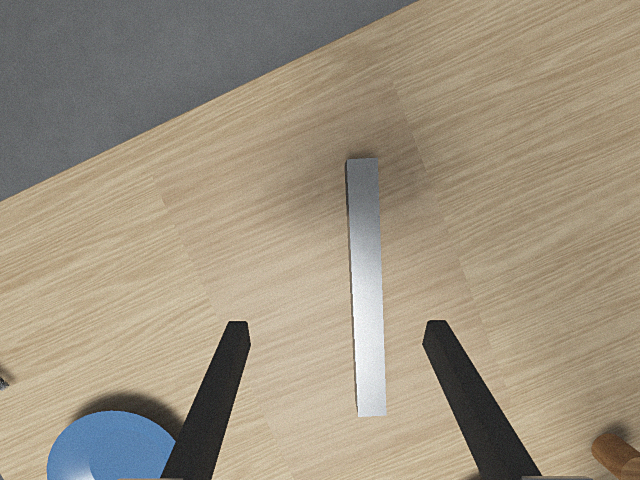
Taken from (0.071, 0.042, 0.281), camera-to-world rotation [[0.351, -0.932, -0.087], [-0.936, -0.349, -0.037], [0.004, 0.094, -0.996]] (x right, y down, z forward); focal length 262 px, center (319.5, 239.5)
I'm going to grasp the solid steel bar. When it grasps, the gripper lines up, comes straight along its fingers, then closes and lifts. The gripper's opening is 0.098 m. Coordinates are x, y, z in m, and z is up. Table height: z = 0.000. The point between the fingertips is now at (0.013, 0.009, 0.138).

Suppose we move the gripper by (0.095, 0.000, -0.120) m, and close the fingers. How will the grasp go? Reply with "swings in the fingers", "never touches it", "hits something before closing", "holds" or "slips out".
swings in the fingers
